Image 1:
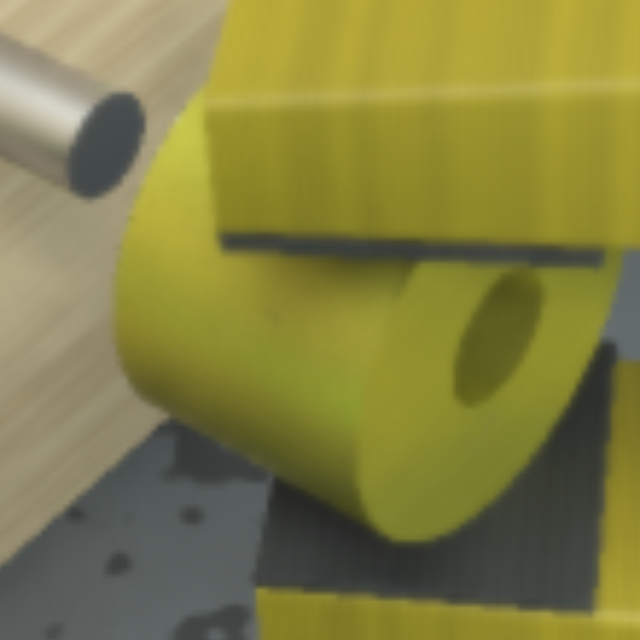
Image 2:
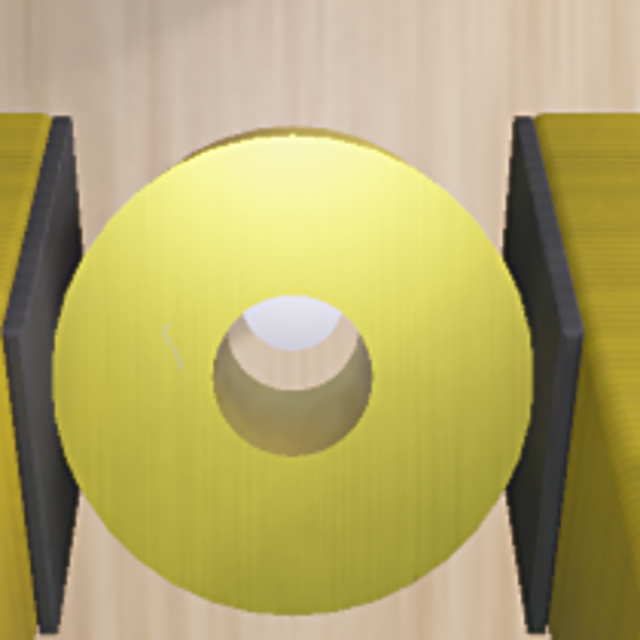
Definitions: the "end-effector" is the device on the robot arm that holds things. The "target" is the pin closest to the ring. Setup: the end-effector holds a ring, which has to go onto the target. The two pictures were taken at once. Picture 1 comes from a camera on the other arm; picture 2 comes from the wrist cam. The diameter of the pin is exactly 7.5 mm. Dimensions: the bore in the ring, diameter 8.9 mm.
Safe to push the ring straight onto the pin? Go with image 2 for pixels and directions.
Yes. It's lined up and straight, so guide it straight on.
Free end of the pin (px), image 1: (106, 146)
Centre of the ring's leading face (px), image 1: (252, 218)
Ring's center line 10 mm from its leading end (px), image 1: (381, 280)
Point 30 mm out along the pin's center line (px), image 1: (489, 331)
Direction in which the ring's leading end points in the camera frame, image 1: [-0.71, -0.39, 0.58]
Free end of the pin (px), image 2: (292, 299)
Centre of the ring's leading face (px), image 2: (292, 324)
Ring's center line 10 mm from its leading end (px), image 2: (292, 350)
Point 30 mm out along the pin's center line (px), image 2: (290, 376)
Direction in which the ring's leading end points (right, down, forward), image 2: [0.00, -0.01, 1.00]
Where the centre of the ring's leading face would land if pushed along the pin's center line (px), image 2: (293, 298)
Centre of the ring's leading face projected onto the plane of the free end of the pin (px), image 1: (105, 146)
